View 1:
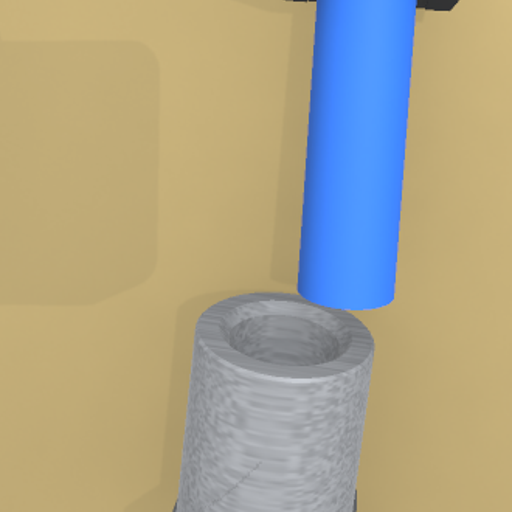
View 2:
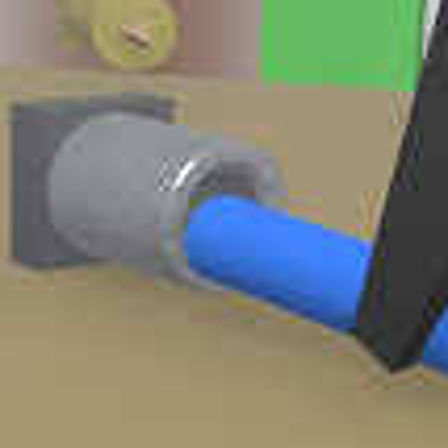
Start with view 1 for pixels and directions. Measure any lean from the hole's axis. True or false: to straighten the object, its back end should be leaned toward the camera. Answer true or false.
true
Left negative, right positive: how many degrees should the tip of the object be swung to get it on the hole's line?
-3°
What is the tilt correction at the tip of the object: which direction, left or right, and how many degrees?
Left, 3°
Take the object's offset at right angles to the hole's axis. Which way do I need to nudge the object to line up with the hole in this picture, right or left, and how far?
Left, 8 mm
